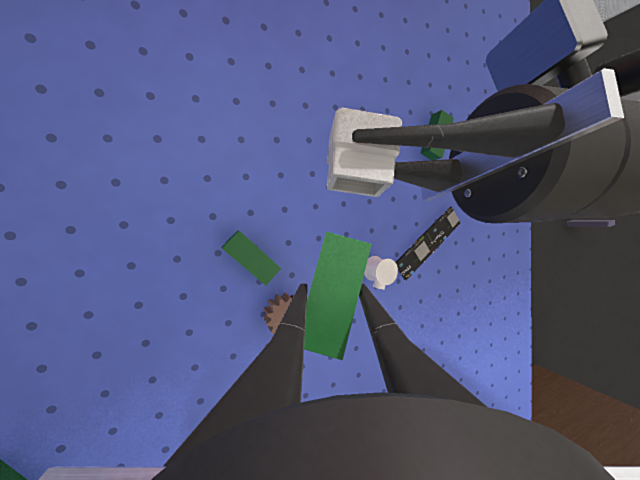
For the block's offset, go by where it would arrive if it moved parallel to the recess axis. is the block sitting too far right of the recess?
no
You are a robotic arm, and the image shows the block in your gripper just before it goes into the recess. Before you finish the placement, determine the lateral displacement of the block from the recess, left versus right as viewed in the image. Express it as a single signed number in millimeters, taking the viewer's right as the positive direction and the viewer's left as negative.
-2 mm
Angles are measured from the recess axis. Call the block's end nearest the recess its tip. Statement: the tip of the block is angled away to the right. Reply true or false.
true
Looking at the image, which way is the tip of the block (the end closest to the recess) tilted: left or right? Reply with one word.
right
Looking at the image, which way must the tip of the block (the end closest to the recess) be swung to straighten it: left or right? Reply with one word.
left
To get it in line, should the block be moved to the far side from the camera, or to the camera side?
To the camera side, 2 mm.
